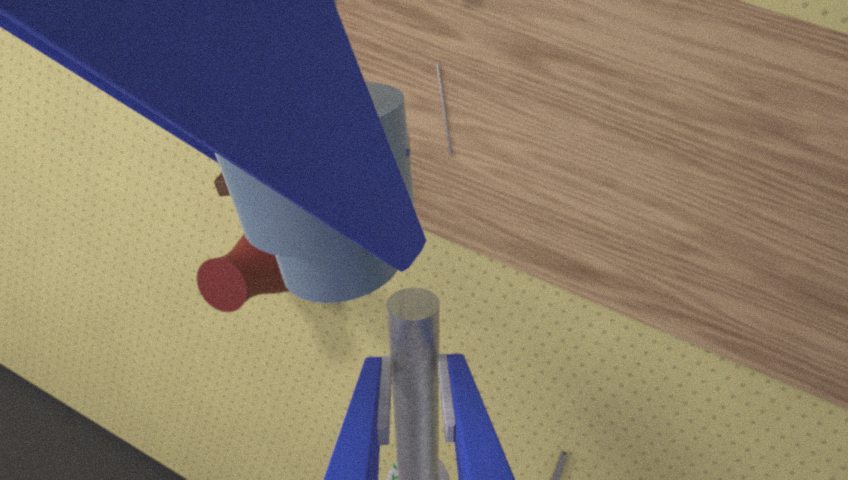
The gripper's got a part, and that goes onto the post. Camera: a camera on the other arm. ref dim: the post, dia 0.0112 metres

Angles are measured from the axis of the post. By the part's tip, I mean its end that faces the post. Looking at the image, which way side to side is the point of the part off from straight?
Right

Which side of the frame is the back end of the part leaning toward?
Left

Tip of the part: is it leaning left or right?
Right.

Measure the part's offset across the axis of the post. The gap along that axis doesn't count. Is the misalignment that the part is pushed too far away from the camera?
No

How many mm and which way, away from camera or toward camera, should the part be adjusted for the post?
3 mm away from the camera.

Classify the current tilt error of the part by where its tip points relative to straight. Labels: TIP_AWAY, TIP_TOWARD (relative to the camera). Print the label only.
TIP_AWAY

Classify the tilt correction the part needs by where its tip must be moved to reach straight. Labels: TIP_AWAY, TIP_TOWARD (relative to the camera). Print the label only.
TIP_TOWARD

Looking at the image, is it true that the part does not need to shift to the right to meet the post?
No
